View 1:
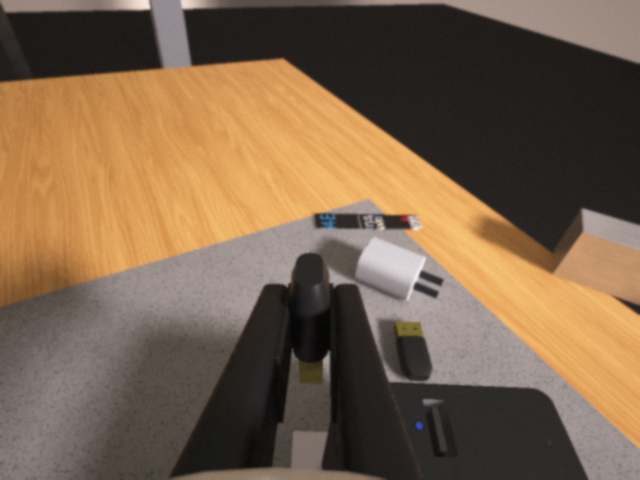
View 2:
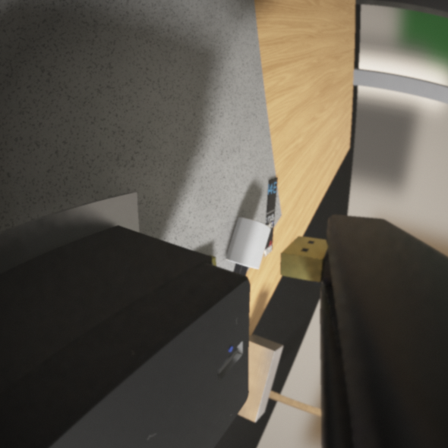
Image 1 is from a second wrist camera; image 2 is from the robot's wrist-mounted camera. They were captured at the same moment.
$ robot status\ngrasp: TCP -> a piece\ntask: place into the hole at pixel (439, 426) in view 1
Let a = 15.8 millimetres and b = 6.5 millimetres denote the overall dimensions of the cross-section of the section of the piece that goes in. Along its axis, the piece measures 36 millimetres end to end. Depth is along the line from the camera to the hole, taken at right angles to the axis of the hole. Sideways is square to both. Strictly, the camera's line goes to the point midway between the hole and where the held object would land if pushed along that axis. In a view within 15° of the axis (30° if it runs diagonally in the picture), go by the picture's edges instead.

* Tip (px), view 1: (312, 359)
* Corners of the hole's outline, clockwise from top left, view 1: (422, 399), (445, 400), (458, 457), (434, 456)
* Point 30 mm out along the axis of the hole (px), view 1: (474, 376)
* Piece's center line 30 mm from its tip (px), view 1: (309, 287)
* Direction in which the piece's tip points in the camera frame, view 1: [0.00, 0.79, 0.61]
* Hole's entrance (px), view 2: (230, 361)
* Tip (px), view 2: (289, 253)
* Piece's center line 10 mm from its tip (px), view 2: (323, 259)
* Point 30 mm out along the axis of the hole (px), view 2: (312, 394)
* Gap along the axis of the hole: 12.1 mm
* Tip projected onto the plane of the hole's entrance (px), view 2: (252, 244)
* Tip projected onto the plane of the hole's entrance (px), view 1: (310, 380)
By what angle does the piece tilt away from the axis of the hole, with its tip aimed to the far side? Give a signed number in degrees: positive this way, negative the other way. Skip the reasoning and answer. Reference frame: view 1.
-2
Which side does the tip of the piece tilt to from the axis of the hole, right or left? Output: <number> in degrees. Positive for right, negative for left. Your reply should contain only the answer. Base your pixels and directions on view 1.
6
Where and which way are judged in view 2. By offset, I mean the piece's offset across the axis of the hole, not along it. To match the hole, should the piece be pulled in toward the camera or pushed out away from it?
Pushed out
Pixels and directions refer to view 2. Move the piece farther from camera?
Yes
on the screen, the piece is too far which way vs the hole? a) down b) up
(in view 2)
b
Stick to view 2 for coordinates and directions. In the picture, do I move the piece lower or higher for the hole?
Move it lower in the picture.
